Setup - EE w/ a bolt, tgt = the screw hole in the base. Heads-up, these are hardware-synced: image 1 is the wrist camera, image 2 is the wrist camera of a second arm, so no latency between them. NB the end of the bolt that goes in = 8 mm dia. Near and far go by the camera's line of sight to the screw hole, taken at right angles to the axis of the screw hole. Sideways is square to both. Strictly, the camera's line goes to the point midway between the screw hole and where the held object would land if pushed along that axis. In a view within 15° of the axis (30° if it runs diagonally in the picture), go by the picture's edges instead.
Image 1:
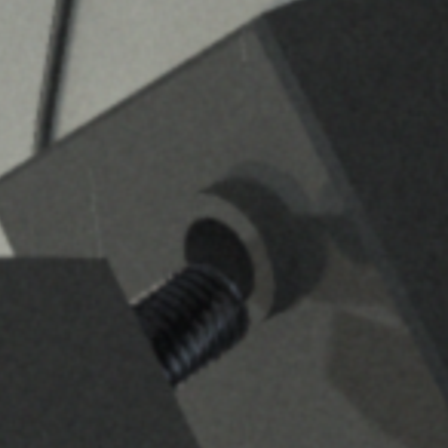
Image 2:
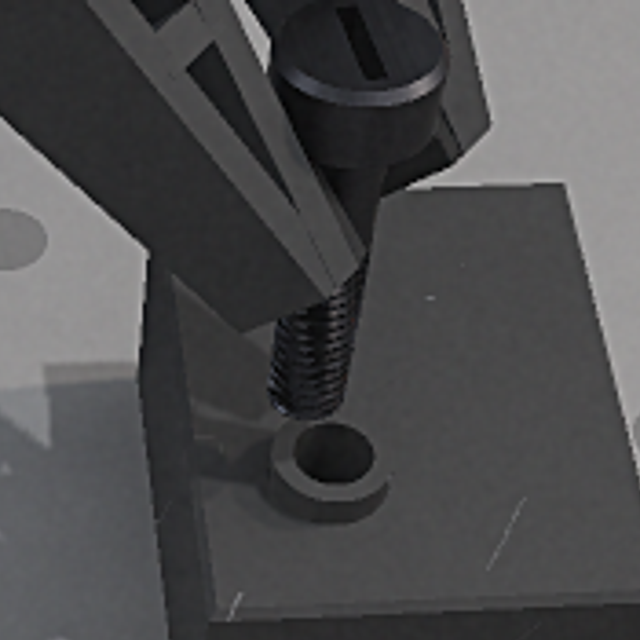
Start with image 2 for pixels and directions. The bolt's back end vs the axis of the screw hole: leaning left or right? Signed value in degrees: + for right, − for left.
-1
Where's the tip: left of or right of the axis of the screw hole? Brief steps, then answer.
Tip at [305, 396], screw hole at [333, 453]
Gap along the axis ≈ 5.3 mm
Pushed straight in, it lands at [298, 434]
Its miss has a component of 38.7 px left
Scale that way ≈ 9.79 px/mm
Offset = 38.7 / 9.79 = 4.0 mm
Answer: left
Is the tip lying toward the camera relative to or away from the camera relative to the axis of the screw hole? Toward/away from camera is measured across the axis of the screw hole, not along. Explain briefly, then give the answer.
Image 2: tip at [305, 396], screw hole at [333, 453]
Image 1: tip at [214, 303], screw hole at [218, 262]
Let g be the gap along the axis, d the offset away from image 2's camera, and s the offset to the right in image 2
s ≈ -4.0 mm
In image 2 it looks 4.9 mm out along the axis: 0.69 g + 0.72 d + 0.01 s = 4.9
In image 1 it looks 2.8 mm across the axis (down is positive): 0.95 d - 0.3 s = 2.8
Solving: g = 5.4 mm, d = 1.7 mm
Answer: away
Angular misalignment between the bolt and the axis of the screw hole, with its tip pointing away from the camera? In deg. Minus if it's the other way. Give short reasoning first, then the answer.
Tip at [305, 396]
30 mm back along its center line: [349, 116]
If it were straight, that would be at [354, 137]
The difference has a component of 20.9 px away from the camera
At about 8.03 px/mm, that's 20.9 / 8.03 = 2.6 mm
Its back end leans asin(2.6 / 30) = 5° that way, so its tip points toward the camera
Answer: -5
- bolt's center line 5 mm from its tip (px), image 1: [176, 329]
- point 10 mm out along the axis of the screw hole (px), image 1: [138, 303]
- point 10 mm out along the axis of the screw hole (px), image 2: [349, 380]
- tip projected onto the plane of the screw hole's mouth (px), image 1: [256, 281]
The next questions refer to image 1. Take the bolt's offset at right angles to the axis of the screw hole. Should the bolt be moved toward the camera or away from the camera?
away from the camera
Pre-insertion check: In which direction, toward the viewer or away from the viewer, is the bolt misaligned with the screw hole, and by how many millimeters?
Toward the viewer, 3.2 mm
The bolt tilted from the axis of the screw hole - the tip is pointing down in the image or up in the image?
up
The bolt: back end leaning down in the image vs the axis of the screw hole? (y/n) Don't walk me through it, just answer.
yes
